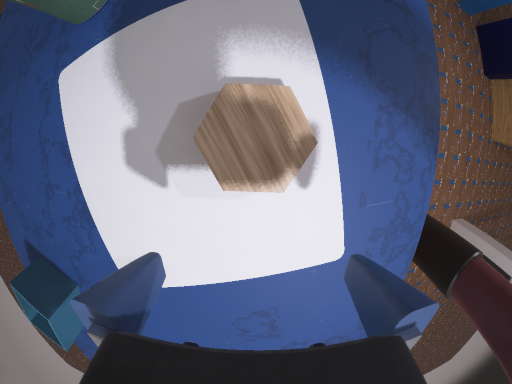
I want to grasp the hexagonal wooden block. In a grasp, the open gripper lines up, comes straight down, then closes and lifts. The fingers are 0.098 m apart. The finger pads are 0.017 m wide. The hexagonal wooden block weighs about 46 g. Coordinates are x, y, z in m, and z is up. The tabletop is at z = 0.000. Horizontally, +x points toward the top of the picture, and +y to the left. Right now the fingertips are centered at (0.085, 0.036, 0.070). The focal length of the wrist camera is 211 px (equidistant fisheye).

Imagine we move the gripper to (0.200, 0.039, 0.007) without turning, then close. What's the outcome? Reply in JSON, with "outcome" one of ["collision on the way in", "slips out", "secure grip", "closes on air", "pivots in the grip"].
{"outcome": "closes on air"}

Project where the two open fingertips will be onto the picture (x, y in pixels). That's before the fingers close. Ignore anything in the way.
(182, 66) and (321, 66)

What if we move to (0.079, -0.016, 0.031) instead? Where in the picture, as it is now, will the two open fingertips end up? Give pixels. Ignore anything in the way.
(259, 241) and (385, 236)

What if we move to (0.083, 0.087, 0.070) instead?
(96, 257) and (251, 275)

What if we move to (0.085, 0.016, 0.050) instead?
(206, 248) and (363, 245)
